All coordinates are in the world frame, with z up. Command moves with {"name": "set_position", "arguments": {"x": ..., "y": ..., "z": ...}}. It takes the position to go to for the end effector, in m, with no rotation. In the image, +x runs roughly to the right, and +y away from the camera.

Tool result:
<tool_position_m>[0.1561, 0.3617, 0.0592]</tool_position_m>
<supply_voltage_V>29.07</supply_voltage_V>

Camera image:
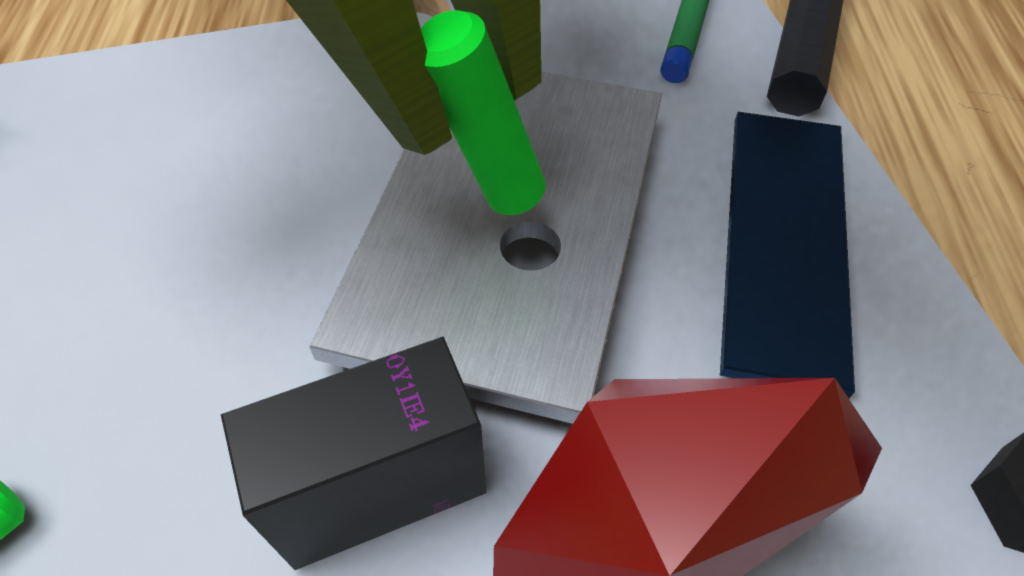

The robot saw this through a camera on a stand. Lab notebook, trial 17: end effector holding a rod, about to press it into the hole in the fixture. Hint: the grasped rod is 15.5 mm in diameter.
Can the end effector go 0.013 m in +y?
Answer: {"name": "set_position", "arguments": {"x": 0.1561, "y": 0.3747, "z": 0.0592}}
